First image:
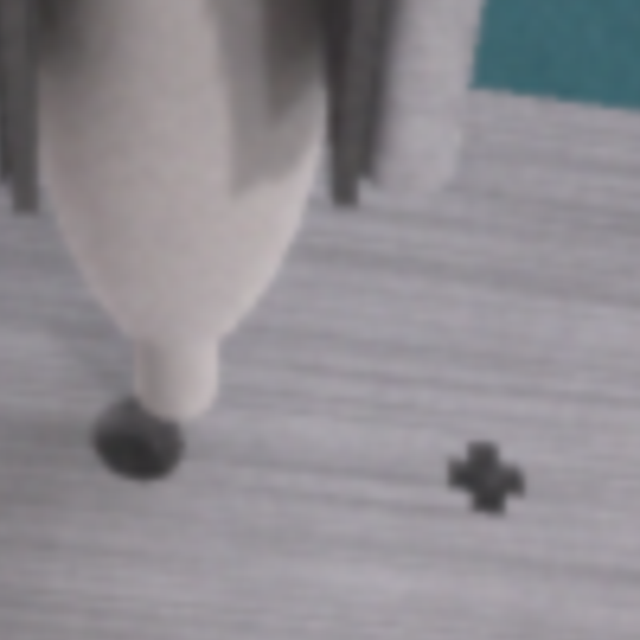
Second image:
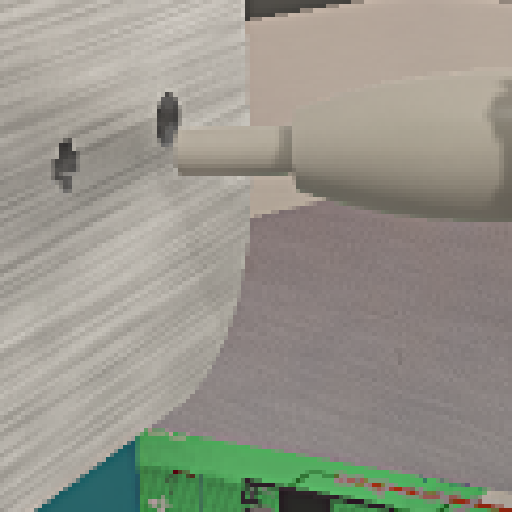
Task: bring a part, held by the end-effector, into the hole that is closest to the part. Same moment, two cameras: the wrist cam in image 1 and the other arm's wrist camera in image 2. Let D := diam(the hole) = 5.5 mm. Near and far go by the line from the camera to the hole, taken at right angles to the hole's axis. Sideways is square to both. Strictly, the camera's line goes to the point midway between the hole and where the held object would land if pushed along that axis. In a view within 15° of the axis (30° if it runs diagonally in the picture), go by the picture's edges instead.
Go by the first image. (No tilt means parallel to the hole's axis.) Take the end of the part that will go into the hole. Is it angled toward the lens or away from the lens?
Away from the lens
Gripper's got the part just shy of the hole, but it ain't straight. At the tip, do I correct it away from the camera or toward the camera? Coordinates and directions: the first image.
Toward
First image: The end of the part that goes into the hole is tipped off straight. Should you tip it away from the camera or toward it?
toward
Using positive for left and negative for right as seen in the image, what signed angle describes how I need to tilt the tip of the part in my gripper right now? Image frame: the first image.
12°
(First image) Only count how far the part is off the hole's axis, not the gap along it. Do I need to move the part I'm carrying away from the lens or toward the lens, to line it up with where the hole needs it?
I need to move it toward the lens.
